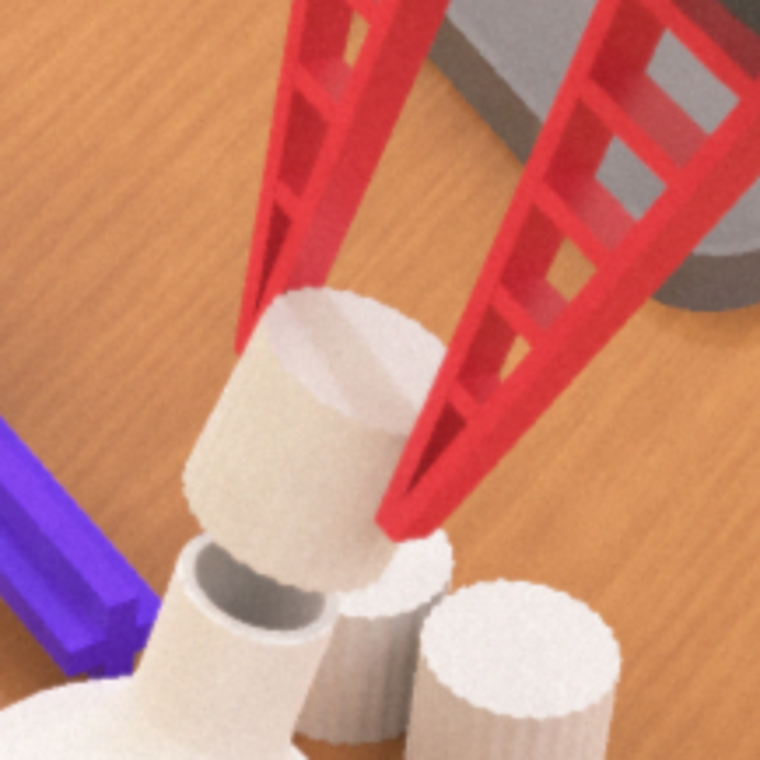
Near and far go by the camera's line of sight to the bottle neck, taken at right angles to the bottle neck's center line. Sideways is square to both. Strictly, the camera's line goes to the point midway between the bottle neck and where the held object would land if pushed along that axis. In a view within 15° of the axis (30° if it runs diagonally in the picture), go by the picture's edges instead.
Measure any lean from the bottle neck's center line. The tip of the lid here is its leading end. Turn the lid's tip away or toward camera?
away

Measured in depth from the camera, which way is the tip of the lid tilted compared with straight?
Toward the camera

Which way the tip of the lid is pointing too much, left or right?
It points too much to the left.

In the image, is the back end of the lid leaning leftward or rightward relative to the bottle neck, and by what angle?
Rightward, 6°
